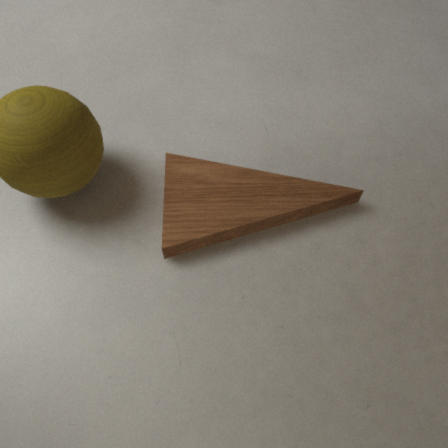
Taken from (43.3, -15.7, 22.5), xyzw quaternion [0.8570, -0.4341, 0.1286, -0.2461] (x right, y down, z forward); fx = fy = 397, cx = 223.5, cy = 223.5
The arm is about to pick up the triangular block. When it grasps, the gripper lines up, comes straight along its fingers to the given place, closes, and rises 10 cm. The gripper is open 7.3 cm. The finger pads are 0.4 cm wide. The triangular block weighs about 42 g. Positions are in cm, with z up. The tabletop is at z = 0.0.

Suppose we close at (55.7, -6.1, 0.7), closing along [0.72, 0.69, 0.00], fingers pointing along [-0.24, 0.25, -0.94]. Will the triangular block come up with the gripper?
Yes.
